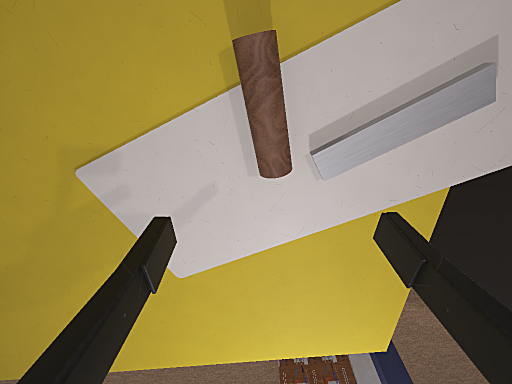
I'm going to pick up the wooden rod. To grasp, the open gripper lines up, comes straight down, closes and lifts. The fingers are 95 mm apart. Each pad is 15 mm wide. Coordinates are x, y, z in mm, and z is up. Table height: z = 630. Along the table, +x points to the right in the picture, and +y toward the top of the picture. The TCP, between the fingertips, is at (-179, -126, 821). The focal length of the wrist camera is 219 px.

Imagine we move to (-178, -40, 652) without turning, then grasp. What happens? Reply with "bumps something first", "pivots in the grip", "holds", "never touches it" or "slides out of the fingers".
holds

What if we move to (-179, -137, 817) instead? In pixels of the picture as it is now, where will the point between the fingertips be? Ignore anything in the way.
(273, 240)

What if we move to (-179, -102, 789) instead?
(272, 154)

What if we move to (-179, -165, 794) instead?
(269, 247)

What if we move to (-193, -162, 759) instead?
(248, 212)

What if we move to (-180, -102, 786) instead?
(268, 152)

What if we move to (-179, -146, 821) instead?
(273, 258)

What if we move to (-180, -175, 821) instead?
(270, 293)

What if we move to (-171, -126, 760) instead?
(278, 170)
